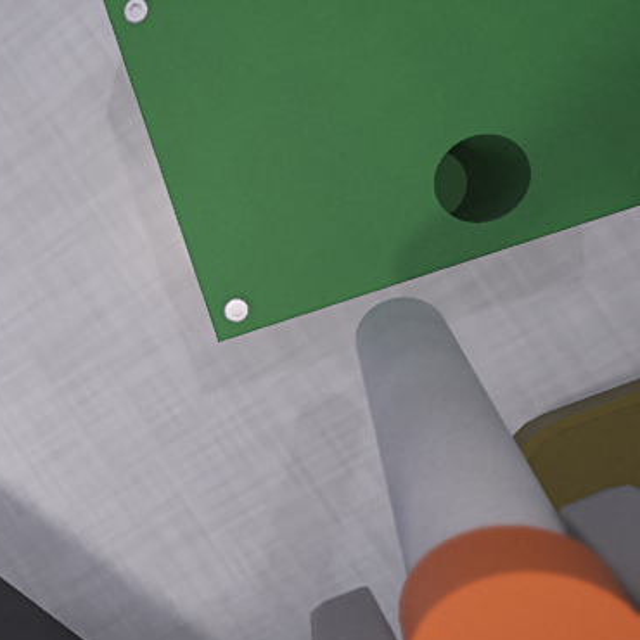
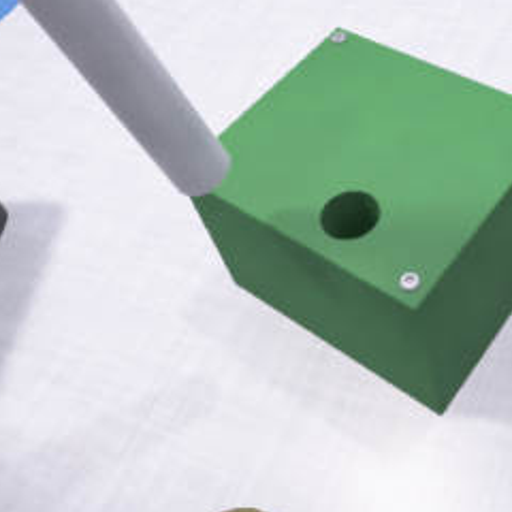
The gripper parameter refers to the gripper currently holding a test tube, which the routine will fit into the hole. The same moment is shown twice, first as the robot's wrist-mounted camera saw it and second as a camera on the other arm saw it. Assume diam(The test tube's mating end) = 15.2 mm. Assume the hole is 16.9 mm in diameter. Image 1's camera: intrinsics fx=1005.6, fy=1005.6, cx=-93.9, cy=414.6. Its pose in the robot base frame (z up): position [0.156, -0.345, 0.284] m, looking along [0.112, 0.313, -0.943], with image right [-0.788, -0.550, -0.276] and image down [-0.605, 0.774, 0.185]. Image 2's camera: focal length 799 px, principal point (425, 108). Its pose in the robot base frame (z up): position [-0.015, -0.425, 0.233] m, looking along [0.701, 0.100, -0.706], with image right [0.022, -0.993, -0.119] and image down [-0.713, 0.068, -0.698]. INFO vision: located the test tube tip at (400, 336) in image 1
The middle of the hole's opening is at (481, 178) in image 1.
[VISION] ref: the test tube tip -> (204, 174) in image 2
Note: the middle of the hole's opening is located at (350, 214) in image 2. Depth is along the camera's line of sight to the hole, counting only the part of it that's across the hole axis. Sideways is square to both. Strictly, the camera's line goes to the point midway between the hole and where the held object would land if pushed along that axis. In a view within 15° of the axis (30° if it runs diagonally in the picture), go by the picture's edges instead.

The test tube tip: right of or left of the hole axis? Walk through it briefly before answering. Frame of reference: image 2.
Tip at (204, 174), hole at (350, 214)
Gap along the axis ≈ 24.2 mm
Pushed straight in, it lands at (232, 230)
Its miss has a component of 115.4 px left
Scale that way ≈ 3.73 px/mm
Offset = 115.4 / 3.73 = 30.9 mm
So: left
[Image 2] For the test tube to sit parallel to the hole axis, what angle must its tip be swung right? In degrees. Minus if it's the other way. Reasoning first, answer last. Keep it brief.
Tip at (204, 174)
50 mm back along its center line: (92, 30)
If it were straight, that would be at (129, 20)
The difference has a component of 38.7 px left
At about 5.0 px/mm, that's 38.7 / 5.0 = 7.7 mm
Its back end leans asin(7.7 / 50) = 9° that way, so its tip points right
So: -9
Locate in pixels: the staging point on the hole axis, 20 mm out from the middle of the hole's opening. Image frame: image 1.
(511, 174)
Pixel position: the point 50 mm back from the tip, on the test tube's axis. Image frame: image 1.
(436, 429)
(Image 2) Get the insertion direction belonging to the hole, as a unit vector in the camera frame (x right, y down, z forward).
[0.12, 0.70, 0.71]
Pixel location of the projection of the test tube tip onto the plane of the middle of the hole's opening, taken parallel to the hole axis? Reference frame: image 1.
(378, 323)
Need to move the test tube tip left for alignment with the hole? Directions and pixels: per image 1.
no
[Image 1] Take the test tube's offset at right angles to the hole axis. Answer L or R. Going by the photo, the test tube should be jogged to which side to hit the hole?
R
